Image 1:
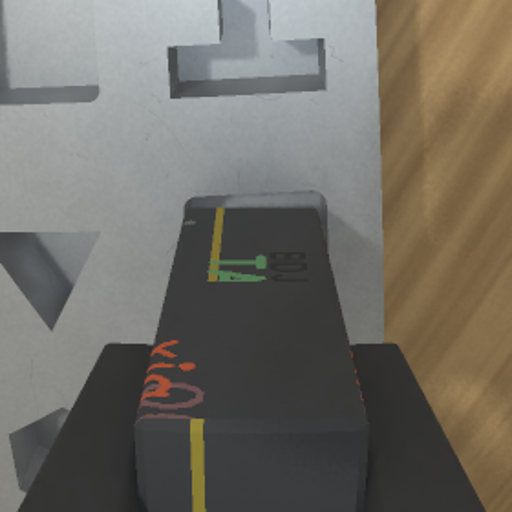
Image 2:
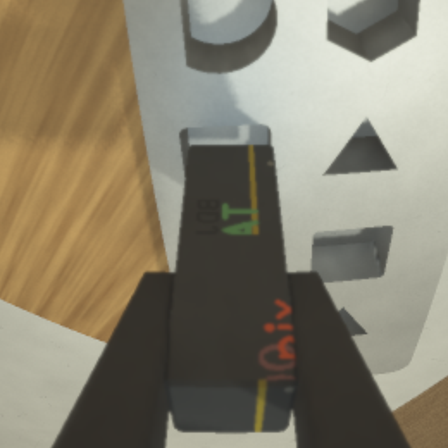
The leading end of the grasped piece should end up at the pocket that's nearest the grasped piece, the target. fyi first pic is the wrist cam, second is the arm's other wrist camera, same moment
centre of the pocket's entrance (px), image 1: [258, 260]
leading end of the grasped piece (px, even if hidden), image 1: [251, 267]
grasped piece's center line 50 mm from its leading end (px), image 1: [251, 442]
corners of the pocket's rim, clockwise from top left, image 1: [182, 197], [326, 189], [330, 319], [192, 326]
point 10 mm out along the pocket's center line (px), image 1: [258, 284]
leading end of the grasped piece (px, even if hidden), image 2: [231, 175]
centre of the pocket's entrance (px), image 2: [227, 162]
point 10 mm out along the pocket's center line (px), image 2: [226, 188]
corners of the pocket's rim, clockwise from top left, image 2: [178, 128], [270, 123], [271, 193], [187, 197]
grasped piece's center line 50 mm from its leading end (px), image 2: [231, 349]
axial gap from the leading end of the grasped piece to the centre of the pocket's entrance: 5 mm
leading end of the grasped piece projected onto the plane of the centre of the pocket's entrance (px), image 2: [231, 164]
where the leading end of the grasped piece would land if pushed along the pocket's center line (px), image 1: [251, 257]
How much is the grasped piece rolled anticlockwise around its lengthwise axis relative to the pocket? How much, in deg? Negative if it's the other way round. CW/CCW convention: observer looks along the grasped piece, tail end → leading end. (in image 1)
-3
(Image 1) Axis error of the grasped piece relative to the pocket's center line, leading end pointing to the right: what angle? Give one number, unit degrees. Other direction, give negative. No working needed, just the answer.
0
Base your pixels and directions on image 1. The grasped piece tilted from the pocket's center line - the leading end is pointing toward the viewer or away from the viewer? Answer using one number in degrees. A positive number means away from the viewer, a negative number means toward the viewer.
0
